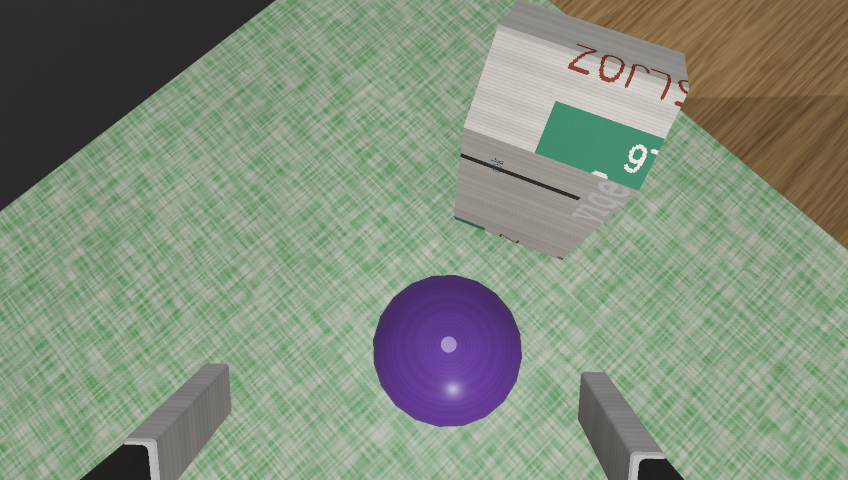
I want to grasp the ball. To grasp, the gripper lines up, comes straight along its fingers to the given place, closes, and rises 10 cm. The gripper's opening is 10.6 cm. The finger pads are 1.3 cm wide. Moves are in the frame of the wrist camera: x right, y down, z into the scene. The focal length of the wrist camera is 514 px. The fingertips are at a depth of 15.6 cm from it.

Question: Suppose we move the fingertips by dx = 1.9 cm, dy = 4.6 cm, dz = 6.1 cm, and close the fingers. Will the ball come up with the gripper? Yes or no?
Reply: No
